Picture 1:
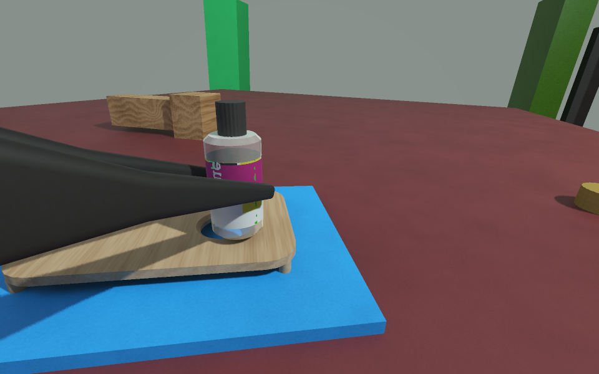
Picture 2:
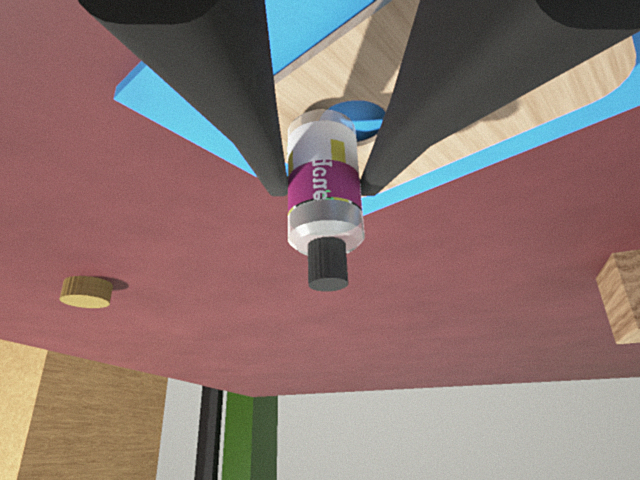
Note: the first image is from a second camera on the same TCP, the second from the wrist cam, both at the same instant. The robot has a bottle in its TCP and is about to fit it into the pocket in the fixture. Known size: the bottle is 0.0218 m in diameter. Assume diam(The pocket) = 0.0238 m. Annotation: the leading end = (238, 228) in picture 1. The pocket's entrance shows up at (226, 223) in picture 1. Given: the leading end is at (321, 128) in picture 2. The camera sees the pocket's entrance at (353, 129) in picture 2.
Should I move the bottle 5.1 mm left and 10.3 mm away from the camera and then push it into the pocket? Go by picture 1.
Yes. It's already straight, so go ahead.
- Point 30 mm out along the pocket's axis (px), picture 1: (222, 161)
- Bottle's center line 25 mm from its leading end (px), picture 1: (235, 175)
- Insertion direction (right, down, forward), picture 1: [-0.04, 0.93, 0.37]
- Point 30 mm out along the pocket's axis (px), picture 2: (359, 207)
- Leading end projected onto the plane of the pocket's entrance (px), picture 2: (321, 122)
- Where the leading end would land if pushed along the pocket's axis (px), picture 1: (238, 233)

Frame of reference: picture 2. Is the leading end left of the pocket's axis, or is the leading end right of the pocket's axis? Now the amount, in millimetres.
10.5 mm left

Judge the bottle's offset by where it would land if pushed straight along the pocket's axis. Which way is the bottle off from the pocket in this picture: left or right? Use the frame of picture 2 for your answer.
left
